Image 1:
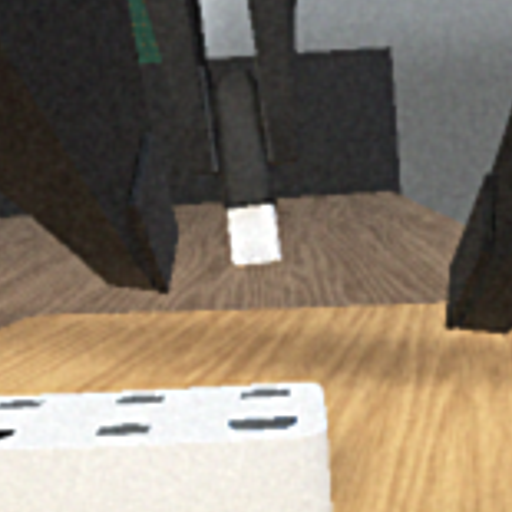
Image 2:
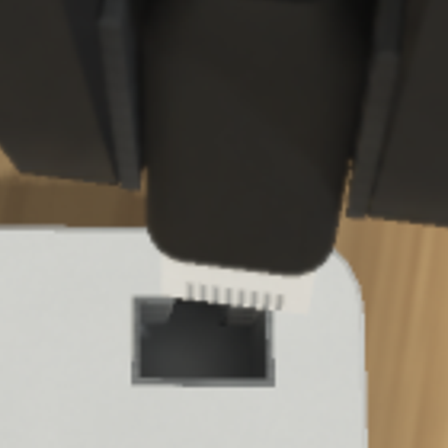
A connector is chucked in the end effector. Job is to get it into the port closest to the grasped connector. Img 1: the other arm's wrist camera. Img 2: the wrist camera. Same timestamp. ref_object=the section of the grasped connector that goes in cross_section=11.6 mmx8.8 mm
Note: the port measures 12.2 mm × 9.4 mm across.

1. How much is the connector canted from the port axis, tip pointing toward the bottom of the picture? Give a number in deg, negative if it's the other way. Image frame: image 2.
11
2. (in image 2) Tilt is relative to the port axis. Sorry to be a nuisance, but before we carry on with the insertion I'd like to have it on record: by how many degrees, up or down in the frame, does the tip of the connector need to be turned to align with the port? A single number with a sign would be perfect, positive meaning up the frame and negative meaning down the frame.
+11°
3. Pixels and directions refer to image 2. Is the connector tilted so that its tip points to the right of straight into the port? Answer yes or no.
yes
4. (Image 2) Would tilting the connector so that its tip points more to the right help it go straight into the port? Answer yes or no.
no
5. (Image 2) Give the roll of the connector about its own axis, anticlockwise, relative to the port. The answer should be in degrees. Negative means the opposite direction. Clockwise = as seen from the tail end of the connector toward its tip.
-8
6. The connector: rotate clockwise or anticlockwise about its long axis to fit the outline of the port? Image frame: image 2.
anticlockwise
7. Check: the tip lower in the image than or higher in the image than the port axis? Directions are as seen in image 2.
higher
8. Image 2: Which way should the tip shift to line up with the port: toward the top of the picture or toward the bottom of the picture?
down
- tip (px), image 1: (257, 262)
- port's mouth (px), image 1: (265, 393)
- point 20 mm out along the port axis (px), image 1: (260, 322)
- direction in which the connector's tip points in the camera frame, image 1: [0.11, 0.99, -0.11]
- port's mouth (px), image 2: (203, 341)
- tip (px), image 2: (239, 267)
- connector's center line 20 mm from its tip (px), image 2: (247, 165)
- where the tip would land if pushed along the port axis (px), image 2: (206, 330)
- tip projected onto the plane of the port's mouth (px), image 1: (266, 392)
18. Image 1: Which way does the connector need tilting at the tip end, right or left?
Left
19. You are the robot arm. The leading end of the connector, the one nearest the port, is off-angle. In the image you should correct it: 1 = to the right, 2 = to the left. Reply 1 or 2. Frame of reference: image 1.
2
